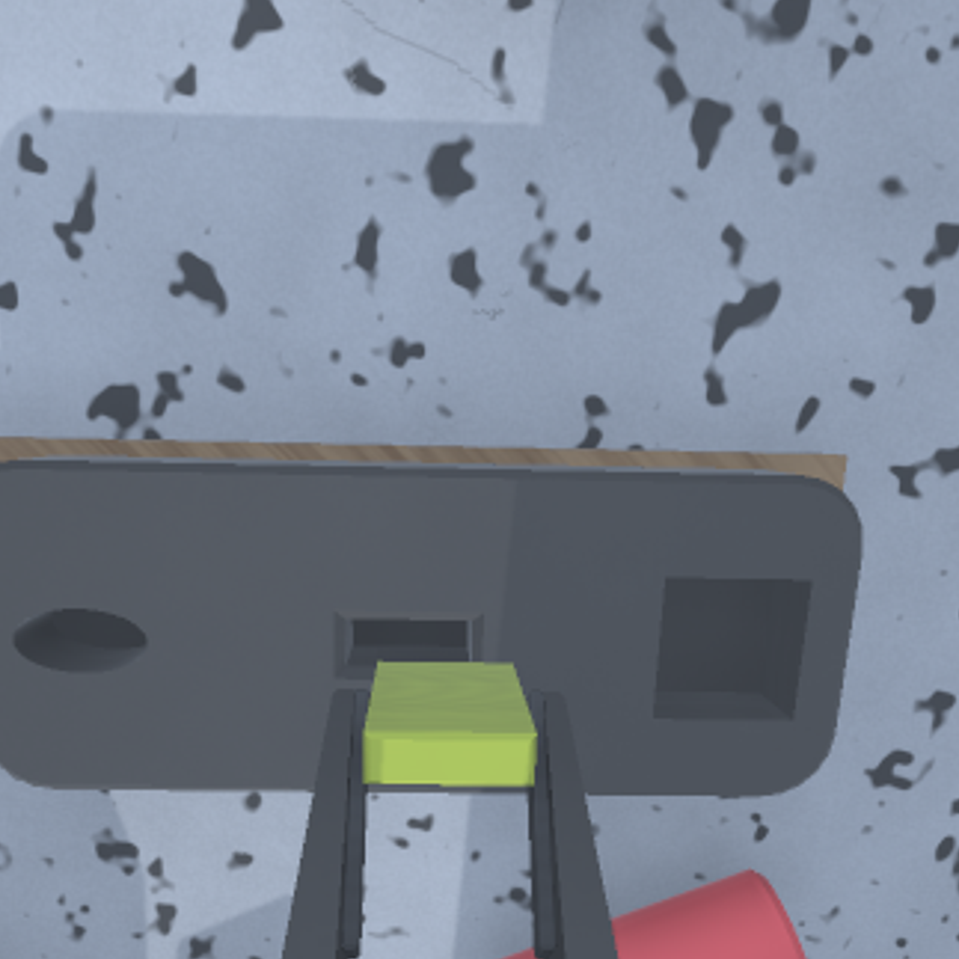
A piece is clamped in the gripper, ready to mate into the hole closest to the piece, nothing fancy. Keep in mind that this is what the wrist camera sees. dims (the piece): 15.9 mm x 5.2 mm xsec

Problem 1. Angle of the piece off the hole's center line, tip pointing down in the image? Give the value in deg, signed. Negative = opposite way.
0
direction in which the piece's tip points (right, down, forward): [-0.02, -0.29, 0.96]
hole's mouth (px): (408, 646)
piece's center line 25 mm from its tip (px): (449, 755)
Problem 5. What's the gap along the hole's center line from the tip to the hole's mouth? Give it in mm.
Hard to tell from nearly end-on: probably 6 to 19 mm. A look from the side would settle it.
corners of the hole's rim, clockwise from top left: (344, 621), (473, 623), (471, 670), (345, 669)
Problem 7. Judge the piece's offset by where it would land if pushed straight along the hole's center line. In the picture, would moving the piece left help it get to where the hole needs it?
Yes
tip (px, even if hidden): (444, 681)
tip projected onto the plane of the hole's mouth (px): (442, 647)
